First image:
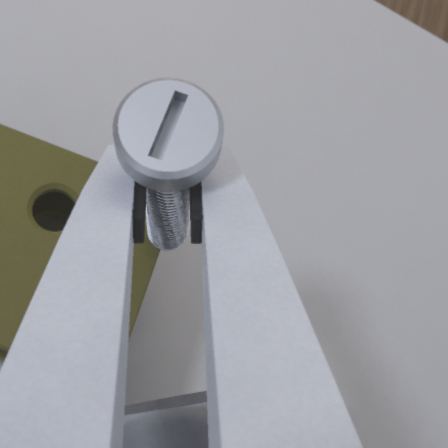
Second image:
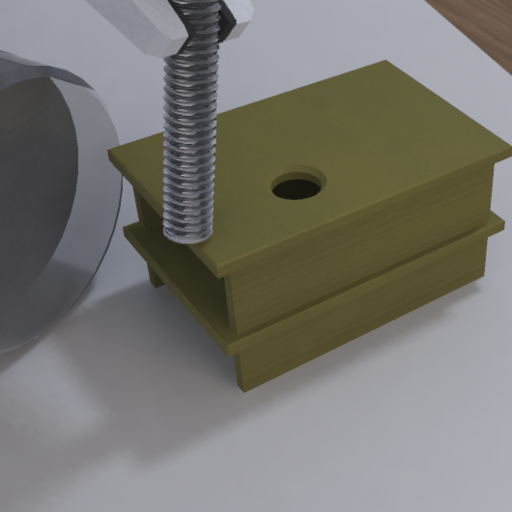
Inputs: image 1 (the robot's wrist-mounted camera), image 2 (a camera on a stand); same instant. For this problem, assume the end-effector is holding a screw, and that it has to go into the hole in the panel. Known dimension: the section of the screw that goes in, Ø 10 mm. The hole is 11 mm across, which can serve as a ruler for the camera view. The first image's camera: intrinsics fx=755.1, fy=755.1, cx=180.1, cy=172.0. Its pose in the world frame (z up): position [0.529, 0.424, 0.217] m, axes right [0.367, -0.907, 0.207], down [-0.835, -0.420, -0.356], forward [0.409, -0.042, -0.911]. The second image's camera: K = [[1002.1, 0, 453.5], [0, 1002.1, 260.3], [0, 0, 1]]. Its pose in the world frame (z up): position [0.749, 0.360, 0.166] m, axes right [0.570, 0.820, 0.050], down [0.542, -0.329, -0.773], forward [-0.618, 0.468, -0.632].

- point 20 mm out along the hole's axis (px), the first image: (60, 180)
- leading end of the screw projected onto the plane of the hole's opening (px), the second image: (188, 236)
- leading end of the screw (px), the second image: (187, 232)
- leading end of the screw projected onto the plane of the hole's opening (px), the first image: (166, 233)
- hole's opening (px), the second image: (295, 181)
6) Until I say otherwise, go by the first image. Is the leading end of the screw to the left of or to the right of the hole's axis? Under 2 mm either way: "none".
right
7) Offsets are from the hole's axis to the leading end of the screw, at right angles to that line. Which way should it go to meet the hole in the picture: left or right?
Left
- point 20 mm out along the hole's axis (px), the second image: (291, 101)
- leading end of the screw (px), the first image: (167, 232)
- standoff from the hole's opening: 1 mm
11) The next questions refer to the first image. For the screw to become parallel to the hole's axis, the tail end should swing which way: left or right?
right
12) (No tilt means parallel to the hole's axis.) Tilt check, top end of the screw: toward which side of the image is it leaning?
Left
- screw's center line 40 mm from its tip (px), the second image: (191, 40)
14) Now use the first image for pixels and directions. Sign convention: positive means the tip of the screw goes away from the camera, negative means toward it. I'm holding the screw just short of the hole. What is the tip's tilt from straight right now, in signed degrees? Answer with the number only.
4
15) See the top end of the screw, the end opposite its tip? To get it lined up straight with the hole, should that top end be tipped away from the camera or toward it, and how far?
Away from the camera, 4 degrees.
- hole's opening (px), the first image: (55, 208)
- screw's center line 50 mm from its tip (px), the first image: (168, 155)
